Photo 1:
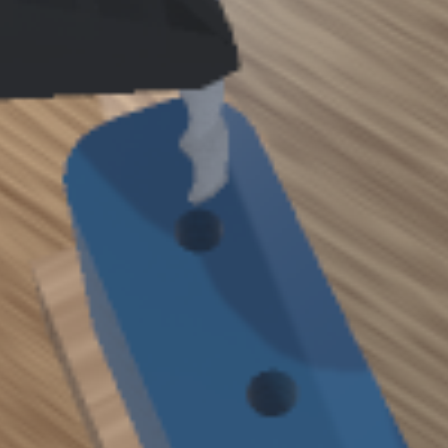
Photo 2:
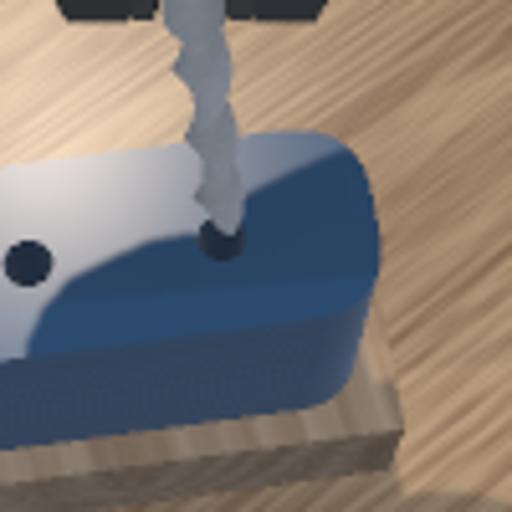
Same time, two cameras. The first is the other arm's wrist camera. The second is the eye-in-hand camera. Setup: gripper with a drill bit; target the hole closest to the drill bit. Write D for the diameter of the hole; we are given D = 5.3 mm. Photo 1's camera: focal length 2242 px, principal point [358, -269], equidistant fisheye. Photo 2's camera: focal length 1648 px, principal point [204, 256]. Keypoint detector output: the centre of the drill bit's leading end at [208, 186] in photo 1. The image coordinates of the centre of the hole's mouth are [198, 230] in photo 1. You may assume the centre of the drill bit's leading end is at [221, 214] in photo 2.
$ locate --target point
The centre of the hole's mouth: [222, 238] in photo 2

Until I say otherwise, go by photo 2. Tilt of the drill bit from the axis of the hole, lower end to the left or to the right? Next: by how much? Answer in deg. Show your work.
Lower end at [221, 214]
30 mm back along its center line: [201, 65]
If it were straight, that would be at [224, 70]
The difference has a component of 22.8 px to the left
At about 11.95 px/mm, that's 22.8 / 11.95 = 1.9 mm
Its rear end leans asin(1.9 / 30) = 4° that way, so its lower end points to the right
Answer: Right, 4°
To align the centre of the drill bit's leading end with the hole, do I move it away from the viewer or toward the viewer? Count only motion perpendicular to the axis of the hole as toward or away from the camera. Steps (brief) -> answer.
Photo 2: lower end at [221, 214], hole at [222, 238]
Photo 1: lower end at [208, 186], hole at [198, 230]
Let g be the gap along the axis, d the offset away from photo 2's camera, and s the offset to the right in photo 2
s ≈ -0.2 mm
In photo 2 it looks 2.4 mm out along the axis: 0.39 g + 0.92 d = 2.4
In photo 1 it looks 4.4 mm out along the axis: 0.48 g - 0.1 d + 0.87 s = 4.4
Solving: g = 9.3 mm, d = -1.3 mm
Answer: Away
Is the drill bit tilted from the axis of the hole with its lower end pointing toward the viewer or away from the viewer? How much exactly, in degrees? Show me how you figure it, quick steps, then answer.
If it were straight, the drill bit would be seen about 24° from end-on
It's seen about 25° from end-on
Its rear end leans 25 - 24 = 1° away from the viewer, so its lower end points toward the viewer
Answer: Toward, 1°
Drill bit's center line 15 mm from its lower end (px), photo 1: [201, 120]
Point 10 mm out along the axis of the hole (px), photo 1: [194, 184]
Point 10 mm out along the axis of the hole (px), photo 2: [223, 199]
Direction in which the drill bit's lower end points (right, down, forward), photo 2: [0.06, 0.39, 0.92]
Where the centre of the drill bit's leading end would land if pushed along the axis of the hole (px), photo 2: [220, 250]
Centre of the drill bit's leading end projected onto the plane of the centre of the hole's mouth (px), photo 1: [211, 229]
